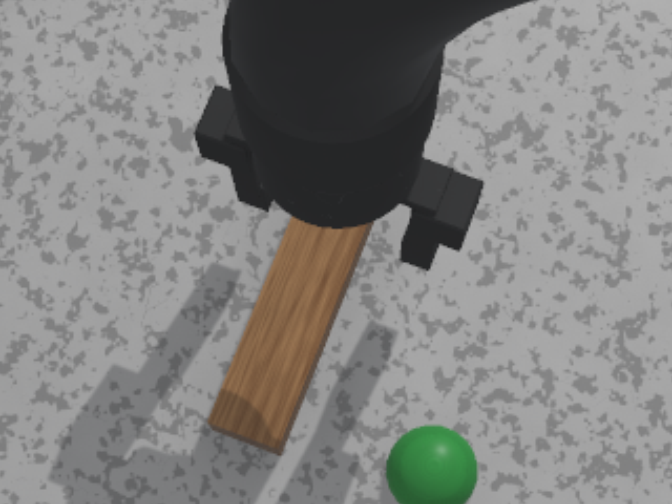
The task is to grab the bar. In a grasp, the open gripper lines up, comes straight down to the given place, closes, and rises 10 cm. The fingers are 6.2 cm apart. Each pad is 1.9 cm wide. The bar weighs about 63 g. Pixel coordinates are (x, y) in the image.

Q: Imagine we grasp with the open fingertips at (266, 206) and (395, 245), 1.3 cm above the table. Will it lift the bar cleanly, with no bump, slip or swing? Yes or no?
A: Yes
